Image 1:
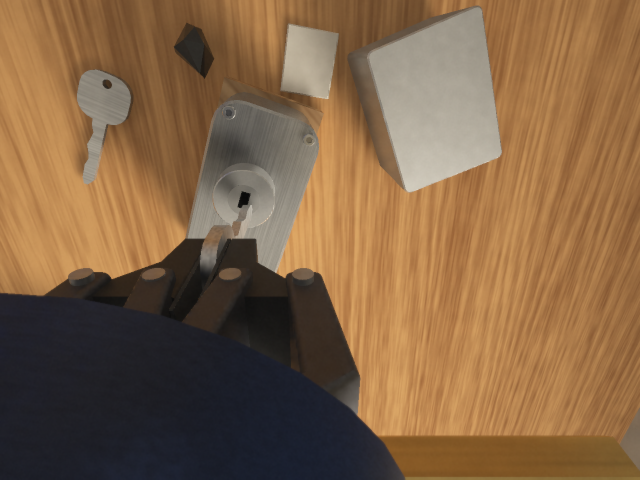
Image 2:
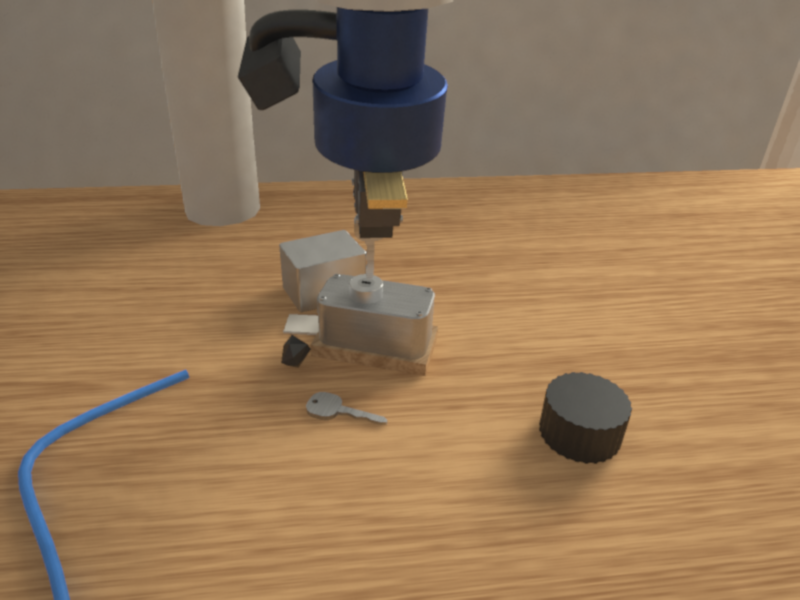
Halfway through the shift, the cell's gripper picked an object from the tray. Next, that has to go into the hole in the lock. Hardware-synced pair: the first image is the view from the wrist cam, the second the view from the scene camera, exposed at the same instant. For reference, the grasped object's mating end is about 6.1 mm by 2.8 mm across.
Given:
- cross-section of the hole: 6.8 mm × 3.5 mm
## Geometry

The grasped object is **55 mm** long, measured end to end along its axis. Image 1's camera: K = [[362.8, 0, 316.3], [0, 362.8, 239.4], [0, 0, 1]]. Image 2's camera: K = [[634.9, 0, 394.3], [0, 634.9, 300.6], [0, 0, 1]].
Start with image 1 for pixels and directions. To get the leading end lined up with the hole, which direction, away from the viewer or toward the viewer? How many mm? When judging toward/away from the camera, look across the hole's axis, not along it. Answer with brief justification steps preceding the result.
Image 1: leading end at (248, 207), hole at (244, 200)
Image 2: leading end at (368, 278), hole at (366, 282)
Let g be the gap along the axis, d the offset away from image 1's camera, and s the offset to the right in image 1
s ≈ 2.1 mm
In image 1 it looks 2.1 mm out along the axis: 0.35 g + 0.94 d - 0.02 s = 2.1
In image 2 it looks 2.5 mm out along the axis: 0.85 g - 0.1 d + 0.52 s = 2.5
Solving: g = 1.8 mm, d = 1.6 mm
So: Toward, 1.6 mm
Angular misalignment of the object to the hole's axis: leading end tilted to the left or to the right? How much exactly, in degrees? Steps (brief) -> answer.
Leading end at (248, 207)
20 mm back along its center line: (238, 230)
If it were straight, that would be at (244, 229)
The difference has a component of 6.2 px to the left
At about 3.13 px/mm, that's 6.2 / 3.13 = 2.0 mm
Its tail end leans asin(2.0 / 20) = 6° that way, so its leading end points to the right
So: Right, 6°
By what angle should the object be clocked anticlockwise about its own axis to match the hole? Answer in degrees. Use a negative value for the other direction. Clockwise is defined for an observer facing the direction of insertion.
-20
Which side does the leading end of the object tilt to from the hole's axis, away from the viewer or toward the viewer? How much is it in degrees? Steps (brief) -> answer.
Leading end at (248, 207)
20 mm back along its center line: (238, 230)
If it were straight, that would be at (244, 229)
The difference has a component of 2.1 px away from the viewer
At about 2.77 px/mm, that's 2.1 / 2.77 = 0.8 mm
Its tail end leans asin(0.8 / 20) = 2° that way, so its leading end points toward the viewer
So: Toward, 2°
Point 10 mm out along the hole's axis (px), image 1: (241, 210)
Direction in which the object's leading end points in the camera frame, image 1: [0.00, -0.46, 0.89]
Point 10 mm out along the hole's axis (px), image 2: (366, 270)
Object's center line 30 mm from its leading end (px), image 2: (369, 243)
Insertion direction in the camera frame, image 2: [-0.03, 0.83, 0.56]
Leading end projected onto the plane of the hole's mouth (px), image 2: (368, 281)
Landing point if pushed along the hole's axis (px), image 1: (248, 205)
